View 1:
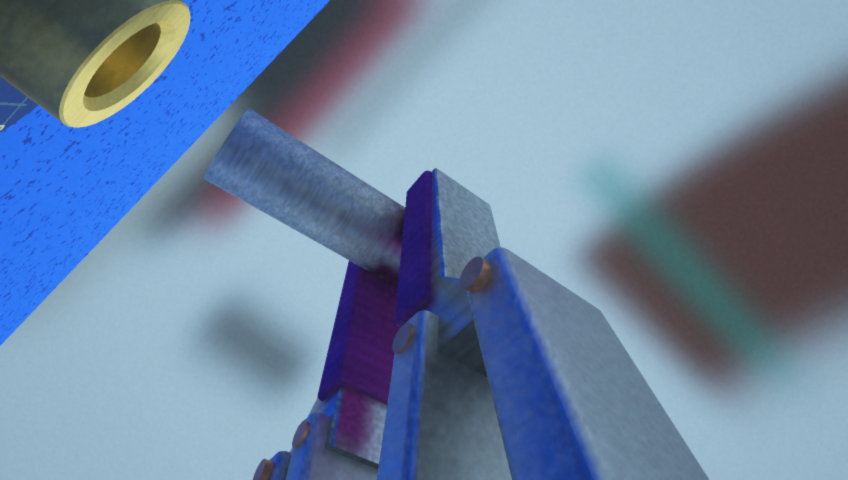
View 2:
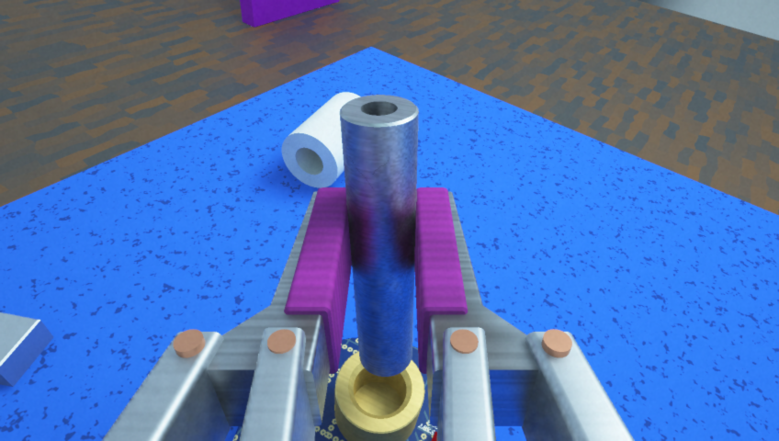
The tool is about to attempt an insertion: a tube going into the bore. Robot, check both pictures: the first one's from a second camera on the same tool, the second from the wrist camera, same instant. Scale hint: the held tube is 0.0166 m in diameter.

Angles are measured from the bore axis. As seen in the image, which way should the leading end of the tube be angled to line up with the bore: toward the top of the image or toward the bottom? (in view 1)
top
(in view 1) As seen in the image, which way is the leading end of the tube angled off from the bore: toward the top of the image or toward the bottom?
bottom
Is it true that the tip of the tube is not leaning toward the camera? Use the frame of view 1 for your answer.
No
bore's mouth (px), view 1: (131, 67)
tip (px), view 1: (227, 143)
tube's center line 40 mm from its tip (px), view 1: (392, 242)
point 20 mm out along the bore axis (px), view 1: (222, 141)
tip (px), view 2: (385, 353)
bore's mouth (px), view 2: (380, 386)
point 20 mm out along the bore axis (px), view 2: (385, 356)
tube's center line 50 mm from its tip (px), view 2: (382, 225)
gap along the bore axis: 20.8 mm
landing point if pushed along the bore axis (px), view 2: (380, 384)
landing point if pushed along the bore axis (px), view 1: (133, 66)
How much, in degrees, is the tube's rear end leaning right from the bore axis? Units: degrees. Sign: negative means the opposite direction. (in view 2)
-7
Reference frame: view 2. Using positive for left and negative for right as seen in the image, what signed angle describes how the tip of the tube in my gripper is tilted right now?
-7°
